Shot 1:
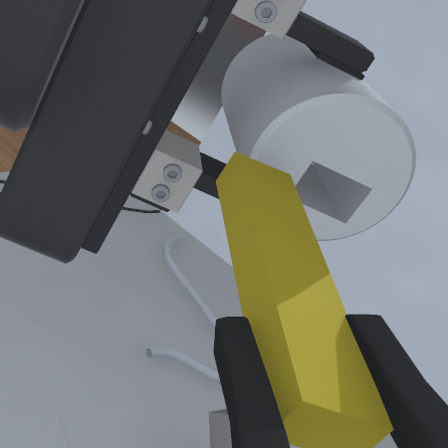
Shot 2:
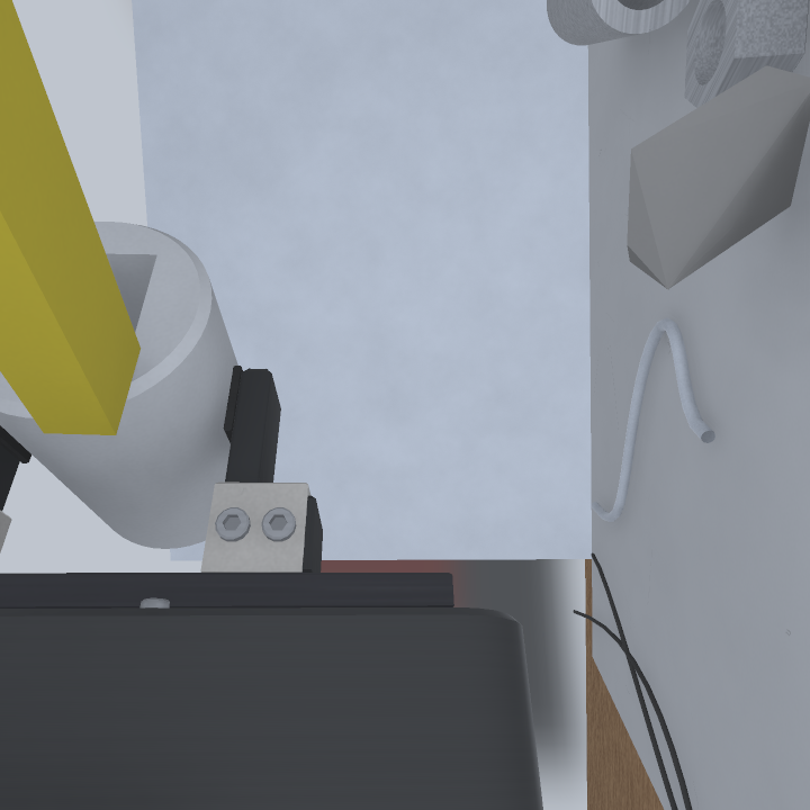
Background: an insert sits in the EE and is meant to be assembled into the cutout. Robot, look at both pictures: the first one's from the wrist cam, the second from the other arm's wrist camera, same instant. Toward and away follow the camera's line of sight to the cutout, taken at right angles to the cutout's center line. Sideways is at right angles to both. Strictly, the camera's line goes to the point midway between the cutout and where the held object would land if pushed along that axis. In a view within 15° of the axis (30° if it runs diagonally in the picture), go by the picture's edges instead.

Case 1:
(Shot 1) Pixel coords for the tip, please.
[252, 177]
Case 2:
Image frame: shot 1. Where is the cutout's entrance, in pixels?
[329, 193]
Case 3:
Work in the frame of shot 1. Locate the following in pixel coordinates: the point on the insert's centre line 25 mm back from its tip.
[271, 239]
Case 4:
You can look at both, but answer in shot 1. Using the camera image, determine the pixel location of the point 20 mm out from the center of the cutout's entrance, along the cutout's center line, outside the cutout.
[352, 234]
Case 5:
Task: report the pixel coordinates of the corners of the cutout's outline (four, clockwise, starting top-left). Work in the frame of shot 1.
[312, 160], [372, 188], [345, 223], [287, 197]
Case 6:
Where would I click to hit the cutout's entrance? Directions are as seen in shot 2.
[111, 292]
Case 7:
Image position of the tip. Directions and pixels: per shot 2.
[95, 388]
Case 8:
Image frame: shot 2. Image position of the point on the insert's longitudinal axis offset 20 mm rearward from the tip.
[47, 294]
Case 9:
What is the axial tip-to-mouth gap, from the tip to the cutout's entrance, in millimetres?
3.0
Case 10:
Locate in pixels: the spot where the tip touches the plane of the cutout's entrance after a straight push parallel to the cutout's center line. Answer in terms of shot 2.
[102, 398]
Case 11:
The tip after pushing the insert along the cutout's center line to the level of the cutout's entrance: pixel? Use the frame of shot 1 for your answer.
[251, 172]
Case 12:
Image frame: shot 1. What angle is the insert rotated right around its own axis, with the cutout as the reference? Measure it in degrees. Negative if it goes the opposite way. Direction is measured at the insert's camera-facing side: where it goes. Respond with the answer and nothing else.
-1
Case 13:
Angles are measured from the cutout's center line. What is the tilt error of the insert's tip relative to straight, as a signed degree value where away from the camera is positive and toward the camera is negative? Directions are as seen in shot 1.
-5°
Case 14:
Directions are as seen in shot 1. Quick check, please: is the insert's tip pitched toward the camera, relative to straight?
Yes
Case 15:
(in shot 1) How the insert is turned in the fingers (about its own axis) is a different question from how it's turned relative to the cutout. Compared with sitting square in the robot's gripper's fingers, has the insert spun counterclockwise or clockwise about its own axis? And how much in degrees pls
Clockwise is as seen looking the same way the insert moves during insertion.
24° clockwise
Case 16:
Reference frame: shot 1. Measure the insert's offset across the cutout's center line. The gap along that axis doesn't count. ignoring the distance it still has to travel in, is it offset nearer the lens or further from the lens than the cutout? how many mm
nearer the lens, 15.3 mm
